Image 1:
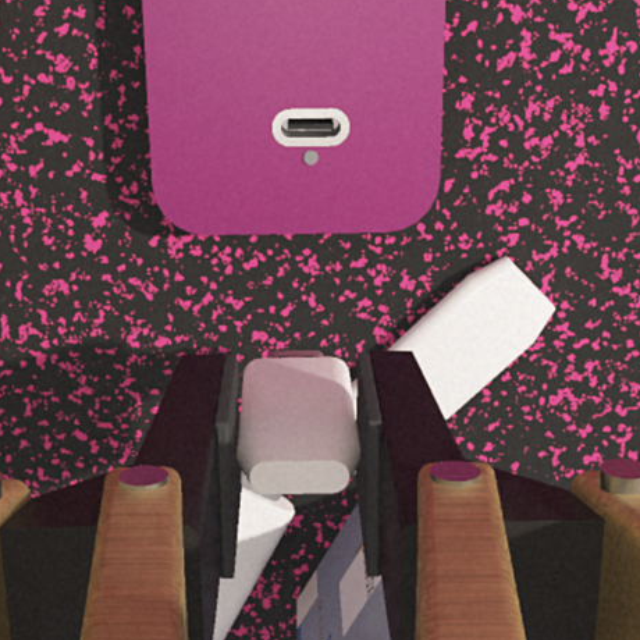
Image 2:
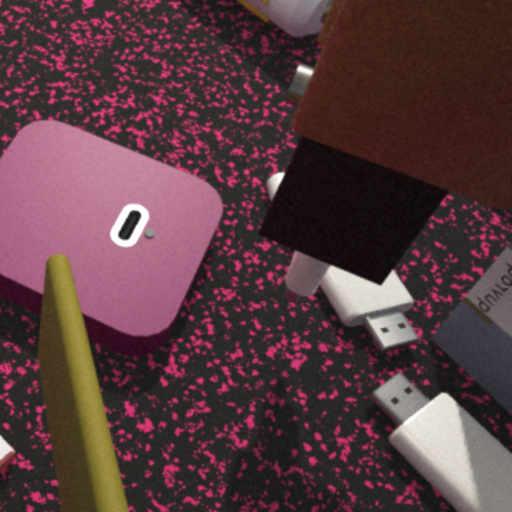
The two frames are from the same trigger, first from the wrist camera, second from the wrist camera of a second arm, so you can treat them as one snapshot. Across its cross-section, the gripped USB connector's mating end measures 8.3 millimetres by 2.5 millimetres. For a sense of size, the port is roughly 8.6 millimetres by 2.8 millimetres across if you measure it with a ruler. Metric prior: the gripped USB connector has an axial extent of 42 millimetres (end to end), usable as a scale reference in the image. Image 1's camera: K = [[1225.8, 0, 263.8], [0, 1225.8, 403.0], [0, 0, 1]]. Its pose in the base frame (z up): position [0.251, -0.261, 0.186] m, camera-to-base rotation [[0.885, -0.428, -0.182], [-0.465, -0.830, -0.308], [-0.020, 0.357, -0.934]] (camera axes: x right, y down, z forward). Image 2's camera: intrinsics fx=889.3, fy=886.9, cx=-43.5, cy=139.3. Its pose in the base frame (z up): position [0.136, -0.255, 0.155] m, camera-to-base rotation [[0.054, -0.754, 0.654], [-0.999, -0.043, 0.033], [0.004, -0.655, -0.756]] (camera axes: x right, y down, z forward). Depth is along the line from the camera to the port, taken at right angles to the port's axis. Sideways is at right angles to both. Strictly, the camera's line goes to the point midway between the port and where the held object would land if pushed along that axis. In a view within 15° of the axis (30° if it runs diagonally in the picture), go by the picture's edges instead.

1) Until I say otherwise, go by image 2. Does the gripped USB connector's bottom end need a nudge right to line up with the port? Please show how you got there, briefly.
Leading end at (295,285), port at (129,225)
Gap along the axis ≈ 6.8 mm
Pushed straight in, it lands at (285,304)
Its miss has a component of 173.5 px right
Scale that way ≈ 5.37 px/mm
Offset = 173.5 / 5.37 = 32.3 mm
Final answer: No
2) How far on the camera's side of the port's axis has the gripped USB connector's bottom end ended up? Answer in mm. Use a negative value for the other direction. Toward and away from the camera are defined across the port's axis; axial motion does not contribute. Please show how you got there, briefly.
Leading end at (295,285), port at (129,225)
Gap along the axis ≈ 6.8 mm
Pushed straight in, it lands at (285,304)
Its miss has a component of 16.4 px towards the camera
Scale that way ≈ 4.14 px/mm
Offset = 16.4 / 4.14 = 4.0 mm
Final answer: +4.0
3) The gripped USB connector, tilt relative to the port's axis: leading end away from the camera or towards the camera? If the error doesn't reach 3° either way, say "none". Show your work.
If it were straight, the gripped USB connector would be seen about 37° from end-on
It's seen about 38° from end-on
Its back end leans 38 - 37 = 1° away from the camera, so its leading end points towards the camera
Final answer: none
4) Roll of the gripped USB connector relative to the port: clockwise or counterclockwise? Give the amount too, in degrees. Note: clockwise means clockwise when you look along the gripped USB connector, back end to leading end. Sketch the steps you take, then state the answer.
Across its leading end, its midline runs from (289,282) to (302,288)
Matched to the port, that would run from (289,282) to (302,288)
So it's rolled about 0°
Final answer: 0°
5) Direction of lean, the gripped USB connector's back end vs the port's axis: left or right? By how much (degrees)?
0°
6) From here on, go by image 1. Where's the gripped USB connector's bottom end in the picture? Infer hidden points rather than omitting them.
(295,358)
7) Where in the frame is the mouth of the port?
(310,127)
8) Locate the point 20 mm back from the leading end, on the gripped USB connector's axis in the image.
(297,407)
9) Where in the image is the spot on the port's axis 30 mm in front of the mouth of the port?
(314,164)
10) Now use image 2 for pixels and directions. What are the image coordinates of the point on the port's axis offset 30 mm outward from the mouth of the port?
(155,126)
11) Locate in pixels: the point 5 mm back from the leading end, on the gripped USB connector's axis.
(304,270)
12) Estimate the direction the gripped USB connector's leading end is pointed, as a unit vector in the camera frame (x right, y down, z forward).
[-0.01, 0.66, 0.75]
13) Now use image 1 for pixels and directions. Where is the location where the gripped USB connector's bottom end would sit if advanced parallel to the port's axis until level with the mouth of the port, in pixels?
(295,343)
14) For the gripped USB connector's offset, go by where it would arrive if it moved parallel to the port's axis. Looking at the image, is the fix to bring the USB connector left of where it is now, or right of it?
The fix is to bring it right.
